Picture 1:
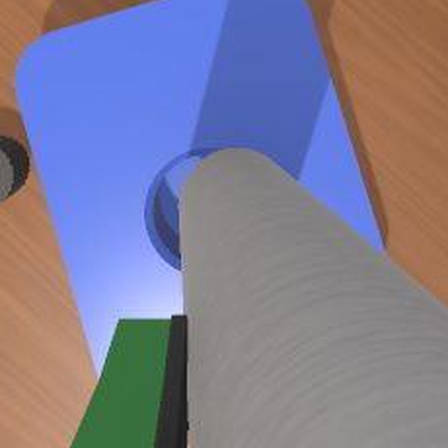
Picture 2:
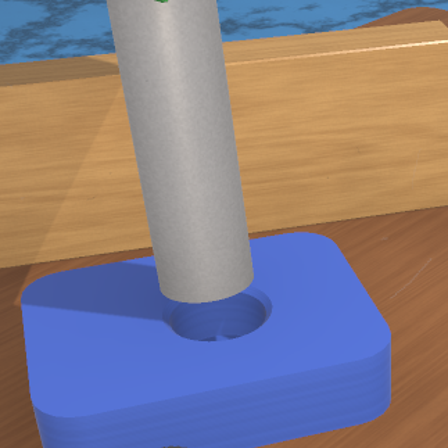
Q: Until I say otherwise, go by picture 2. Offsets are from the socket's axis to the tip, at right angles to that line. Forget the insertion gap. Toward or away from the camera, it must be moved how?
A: Toward the camera

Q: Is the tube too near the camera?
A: No

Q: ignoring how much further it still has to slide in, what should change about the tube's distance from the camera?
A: make it closer

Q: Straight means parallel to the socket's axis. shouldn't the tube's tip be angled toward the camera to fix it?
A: no

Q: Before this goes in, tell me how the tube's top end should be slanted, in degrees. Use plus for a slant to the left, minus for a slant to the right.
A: -2.2°

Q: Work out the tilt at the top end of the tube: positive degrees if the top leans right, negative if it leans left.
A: -2.2°

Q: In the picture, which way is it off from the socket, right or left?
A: left

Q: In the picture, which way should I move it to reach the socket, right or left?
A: right
